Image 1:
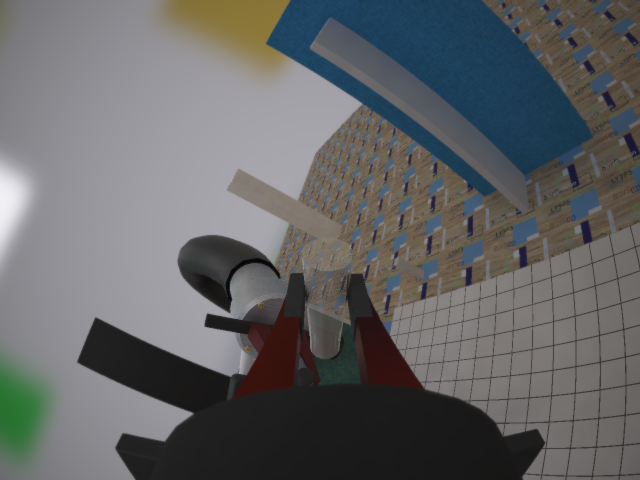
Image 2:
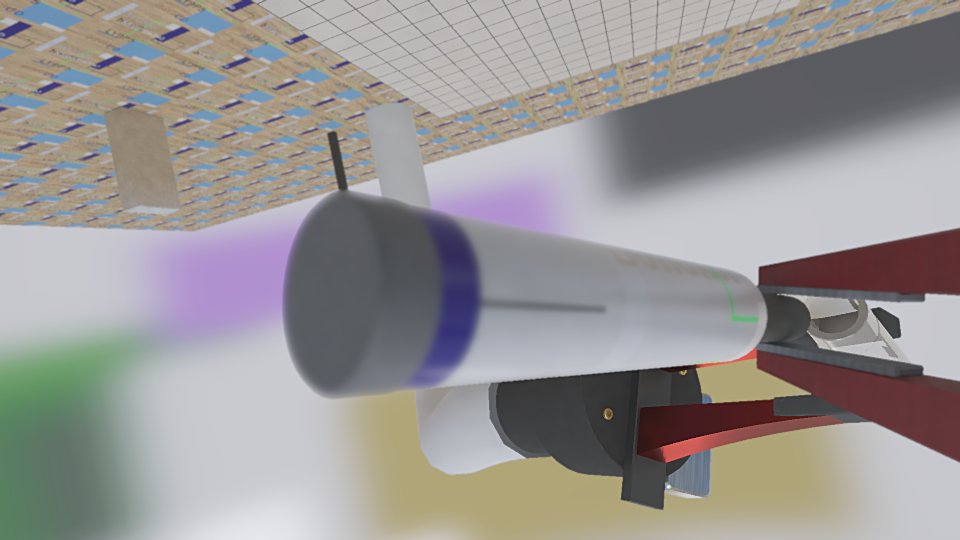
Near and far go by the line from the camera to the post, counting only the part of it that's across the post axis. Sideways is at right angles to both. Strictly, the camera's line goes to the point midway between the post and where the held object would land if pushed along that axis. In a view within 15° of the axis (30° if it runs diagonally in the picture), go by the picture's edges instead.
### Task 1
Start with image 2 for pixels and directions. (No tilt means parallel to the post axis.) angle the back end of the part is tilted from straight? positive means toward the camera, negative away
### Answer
+2°

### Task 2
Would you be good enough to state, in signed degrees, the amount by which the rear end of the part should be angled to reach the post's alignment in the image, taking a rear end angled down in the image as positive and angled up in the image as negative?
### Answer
-21°

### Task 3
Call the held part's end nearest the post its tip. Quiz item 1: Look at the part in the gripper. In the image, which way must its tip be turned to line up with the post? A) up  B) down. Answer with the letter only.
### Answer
B

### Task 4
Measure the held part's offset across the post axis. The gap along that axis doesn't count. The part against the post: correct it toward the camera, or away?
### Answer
away

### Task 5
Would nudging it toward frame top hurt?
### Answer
Yes

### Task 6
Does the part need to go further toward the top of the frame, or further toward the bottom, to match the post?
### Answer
Further toward the bottom
